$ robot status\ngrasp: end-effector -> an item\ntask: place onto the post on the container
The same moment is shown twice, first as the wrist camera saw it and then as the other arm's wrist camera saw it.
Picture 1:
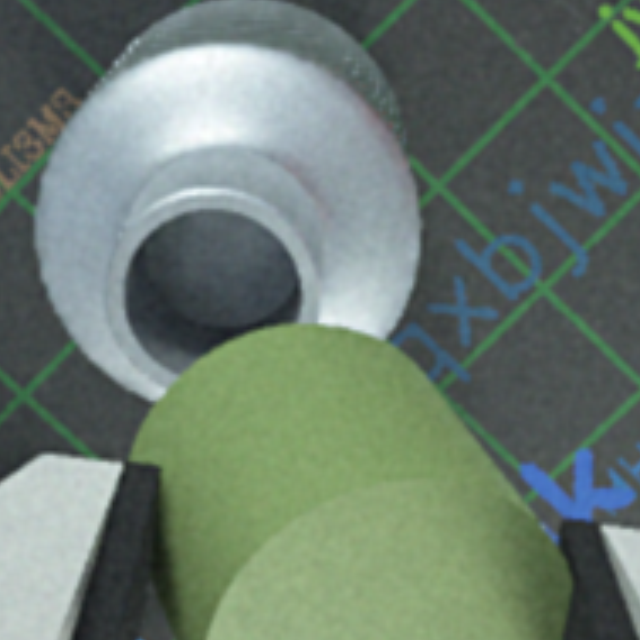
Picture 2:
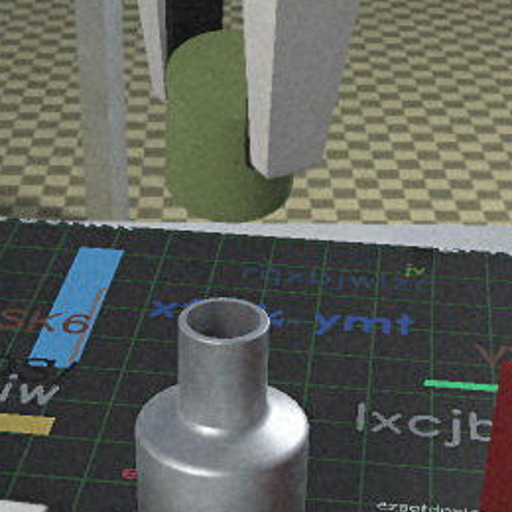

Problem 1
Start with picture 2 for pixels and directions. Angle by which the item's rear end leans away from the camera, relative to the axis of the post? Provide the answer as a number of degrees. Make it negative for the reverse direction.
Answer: -19
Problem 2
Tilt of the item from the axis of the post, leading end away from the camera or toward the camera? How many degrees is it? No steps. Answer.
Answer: 19 degrees away
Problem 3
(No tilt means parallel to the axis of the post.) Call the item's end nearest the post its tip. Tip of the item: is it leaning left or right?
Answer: Left.
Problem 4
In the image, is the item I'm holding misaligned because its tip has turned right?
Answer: No
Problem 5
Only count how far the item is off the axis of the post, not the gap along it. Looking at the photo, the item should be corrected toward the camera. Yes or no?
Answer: No
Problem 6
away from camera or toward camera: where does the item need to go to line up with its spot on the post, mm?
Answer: away from camera, 8.0 mm
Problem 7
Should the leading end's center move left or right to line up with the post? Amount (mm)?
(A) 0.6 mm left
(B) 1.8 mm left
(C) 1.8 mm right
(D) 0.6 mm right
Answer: A
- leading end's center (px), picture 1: [290, 476]
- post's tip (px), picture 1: [212, 296]
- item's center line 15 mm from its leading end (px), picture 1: [357, 591]
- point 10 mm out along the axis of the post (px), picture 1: [205, 327]
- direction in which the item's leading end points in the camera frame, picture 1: [-0.26, -0.41, 0.87]
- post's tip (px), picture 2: [223, 319]
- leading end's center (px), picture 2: [229, 178]
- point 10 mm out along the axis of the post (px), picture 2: [224, 271]
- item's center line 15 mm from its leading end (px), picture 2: [233, 108]
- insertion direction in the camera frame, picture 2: [-0.02, 0.81, 0.59]
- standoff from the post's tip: 31.9 mm
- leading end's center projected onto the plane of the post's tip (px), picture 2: [226, 341]
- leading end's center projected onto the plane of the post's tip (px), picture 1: [298, 349]
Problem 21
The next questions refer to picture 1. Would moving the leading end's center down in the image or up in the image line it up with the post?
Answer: up
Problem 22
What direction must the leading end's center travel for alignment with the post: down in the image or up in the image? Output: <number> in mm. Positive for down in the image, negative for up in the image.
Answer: -4.3
